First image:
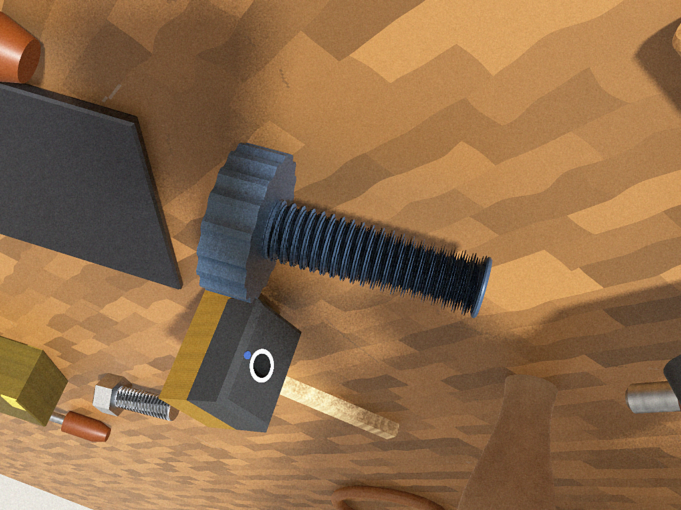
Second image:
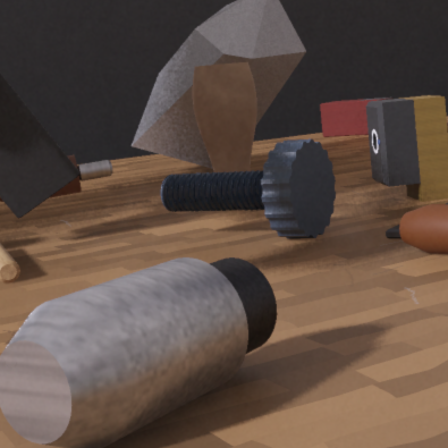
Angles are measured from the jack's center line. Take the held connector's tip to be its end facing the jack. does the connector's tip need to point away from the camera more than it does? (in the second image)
no

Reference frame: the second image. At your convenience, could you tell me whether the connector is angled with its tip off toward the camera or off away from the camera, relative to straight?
Away

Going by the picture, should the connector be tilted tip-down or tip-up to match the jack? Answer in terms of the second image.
tip-down

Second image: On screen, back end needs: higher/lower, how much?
Higher, 4°

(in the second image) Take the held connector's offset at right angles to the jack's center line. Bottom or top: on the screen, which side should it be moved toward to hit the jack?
bottom

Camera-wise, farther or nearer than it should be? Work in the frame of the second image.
Farther

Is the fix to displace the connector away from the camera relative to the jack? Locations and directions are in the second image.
No

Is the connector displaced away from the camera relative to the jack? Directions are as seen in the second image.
Yes
